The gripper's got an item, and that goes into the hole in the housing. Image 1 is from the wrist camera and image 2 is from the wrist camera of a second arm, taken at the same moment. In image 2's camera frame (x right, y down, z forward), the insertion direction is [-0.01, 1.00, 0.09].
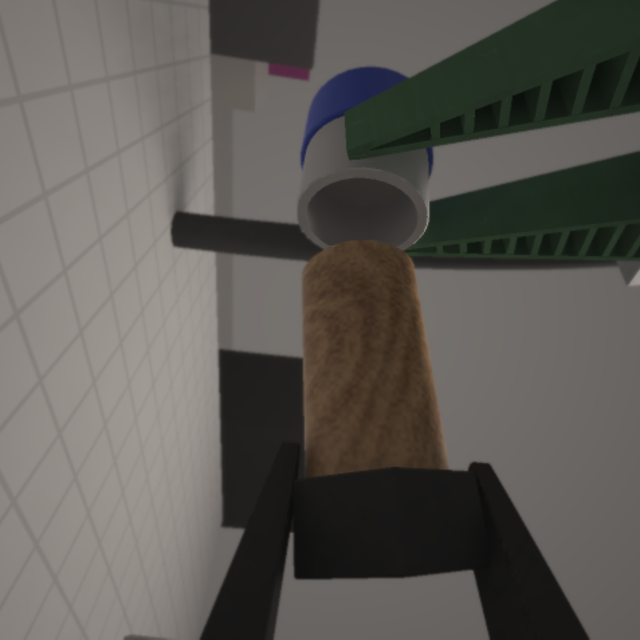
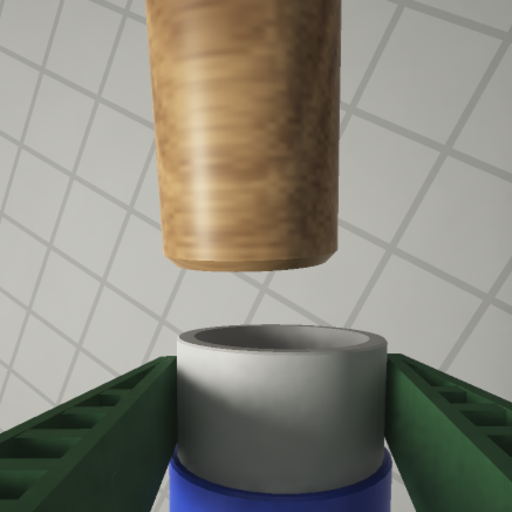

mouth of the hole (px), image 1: (361, 220)
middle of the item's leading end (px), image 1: (357, 271)
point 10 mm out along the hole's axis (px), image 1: (358, 248)
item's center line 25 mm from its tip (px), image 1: (364, 352)
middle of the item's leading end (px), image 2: (251, 261)
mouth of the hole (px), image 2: (280, 335)
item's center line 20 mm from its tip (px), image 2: (247, 145)
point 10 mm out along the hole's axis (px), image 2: (281, 279)
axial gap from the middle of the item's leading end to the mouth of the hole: 13 mm
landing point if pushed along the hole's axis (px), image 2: (250, 333)
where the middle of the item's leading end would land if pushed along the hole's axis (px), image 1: (360, 233)

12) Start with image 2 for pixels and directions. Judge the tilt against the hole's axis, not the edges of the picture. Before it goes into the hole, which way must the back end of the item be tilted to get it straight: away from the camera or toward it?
The back end must be tilted 8° away from the camera.

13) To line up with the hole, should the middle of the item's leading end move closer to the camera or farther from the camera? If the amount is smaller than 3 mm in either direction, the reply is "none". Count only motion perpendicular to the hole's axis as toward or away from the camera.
none

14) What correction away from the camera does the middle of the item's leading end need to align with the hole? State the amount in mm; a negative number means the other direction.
-2

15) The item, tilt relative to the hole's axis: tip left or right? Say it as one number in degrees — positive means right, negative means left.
2

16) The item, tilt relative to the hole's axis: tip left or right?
right
